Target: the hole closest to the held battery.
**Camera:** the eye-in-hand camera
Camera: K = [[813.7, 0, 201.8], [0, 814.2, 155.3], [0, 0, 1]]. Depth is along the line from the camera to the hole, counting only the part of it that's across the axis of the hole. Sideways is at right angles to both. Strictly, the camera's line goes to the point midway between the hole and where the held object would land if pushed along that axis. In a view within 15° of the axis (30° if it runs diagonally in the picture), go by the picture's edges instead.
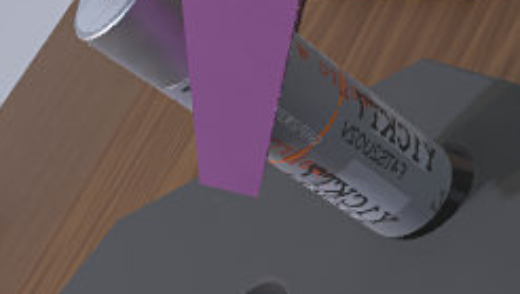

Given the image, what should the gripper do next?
Swing the held battery's back end 4 degrees up in the image and 9 degrees away from the camera, pivoting on its leading end. Shift the held battery 1.8 mm up in the image and 1.3 mm away from the camera. Then slide it straight in.
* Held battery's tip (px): (406, 189)
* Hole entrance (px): (423, 190)
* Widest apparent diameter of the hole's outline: 108 px
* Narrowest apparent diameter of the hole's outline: 66 px
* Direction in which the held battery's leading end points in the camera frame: [0.72, 0.45, 0.53]
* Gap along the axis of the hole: 3.8 mm
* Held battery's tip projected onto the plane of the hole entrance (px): (419, 201)
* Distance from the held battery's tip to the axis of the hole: 2.2 mm
